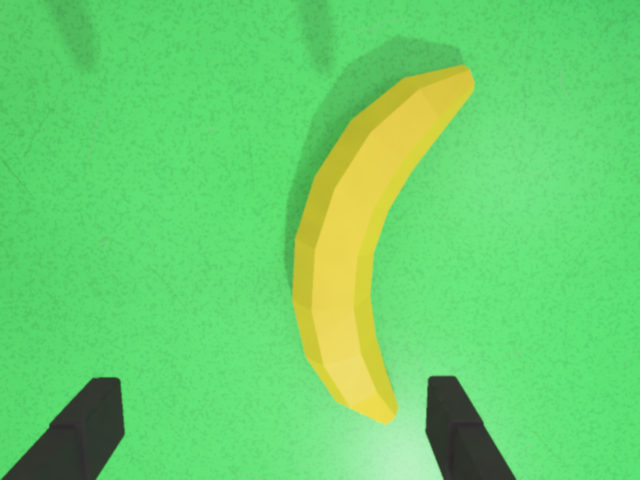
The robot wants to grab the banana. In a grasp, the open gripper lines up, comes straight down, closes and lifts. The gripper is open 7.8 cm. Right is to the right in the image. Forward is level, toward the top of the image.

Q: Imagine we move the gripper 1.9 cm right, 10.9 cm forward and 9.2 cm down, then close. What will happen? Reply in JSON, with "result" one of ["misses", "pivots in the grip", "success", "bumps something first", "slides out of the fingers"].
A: {"result": "misses"}
